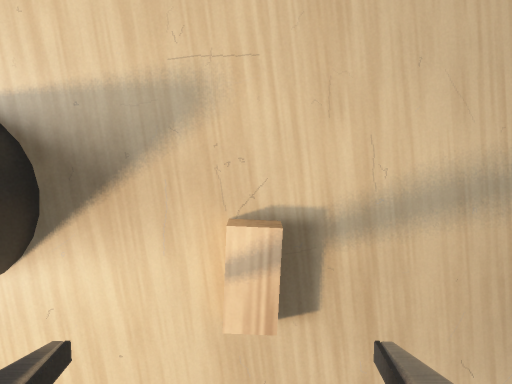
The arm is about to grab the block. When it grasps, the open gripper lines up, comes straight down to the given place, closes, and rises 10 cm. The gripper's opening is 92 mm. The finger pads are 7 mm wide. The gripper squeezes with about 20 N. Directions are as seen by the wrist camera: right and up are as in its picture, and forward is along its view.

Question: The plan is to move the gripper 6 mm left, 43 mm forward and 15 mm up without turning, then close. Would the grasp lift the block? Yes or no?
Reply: Yes

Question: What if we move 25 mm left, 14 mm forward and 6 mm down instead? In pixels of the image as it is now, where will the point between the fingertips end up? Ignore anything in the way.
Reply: [153, 351]

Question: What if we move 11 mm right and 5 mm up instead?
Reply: [259, 334]

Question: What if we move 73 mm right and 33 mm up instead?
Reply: [461, 243]

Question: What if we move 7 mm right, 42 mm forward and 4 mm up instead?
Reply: [249, 301]

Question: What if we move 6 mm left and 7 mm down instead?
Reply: [203, 372]

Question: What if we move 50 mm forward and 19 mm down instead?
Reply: [231, 351]

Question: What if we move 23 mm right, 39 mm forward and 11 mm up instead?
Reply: [287, 286]

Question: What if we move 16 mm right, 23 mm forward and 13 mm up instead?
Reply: [271, 289]
